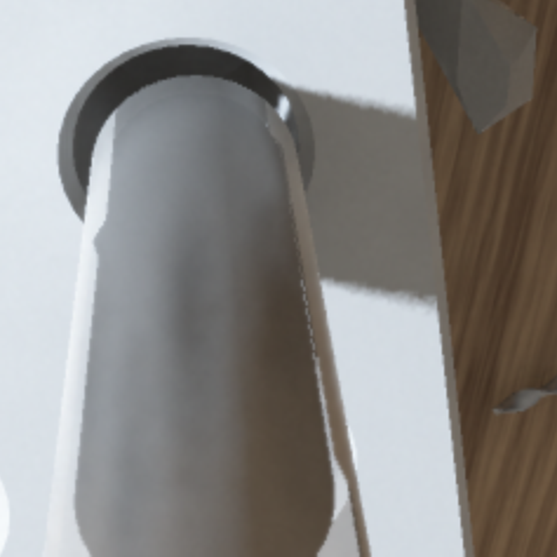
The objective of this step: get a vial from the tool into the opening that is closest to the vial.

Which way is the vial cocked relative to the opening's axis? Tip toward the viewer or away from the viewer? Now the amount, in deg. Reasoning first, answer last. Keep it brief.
If it were straight, the vial would be seen about 29° from end-on
It's seen about 27° from end-on
Its rear end leans 29 - 27 = 2° toward the viewer, so its tip points away from the viewer
Answer: away, 2°
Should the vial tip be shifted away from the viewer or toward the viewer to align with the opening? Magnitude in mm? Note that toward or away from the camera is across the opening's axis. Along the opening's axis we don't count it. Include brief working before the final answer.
Tip at [194, 168], opening at [186, 155]
Gap along the axis ≈ 1.9 mm
Pushed straight in, it lands at [194, 161]
Its miss has a component of 5.8 px away from the viewer
Scale that way ≈ 6.6 px/mm
Offset = 5.8 / 6.6 = 0.9 mm
Answer: toward, 0.9 mm
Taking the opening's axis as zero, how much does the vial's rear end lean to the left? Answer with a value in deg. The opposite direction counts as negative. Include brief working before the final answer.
Tip at [194, 168]
50 mm back along its center line: [201, 401]
If it were straight, that would be at [207, 419]
The difference has a component of 5.0 px to the left
At about 9.99 px/mm, that's 5.0 / 9.99 = 0.5 mm
Its rear end leans asin(0.5 / 50) = 1° that way, so its tip points to the right
Answer: 1
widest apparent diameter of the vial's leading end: 185 px
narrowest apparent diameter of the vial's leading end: 168 px
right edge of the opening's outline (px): [300, 149]
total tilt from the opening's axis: 2°
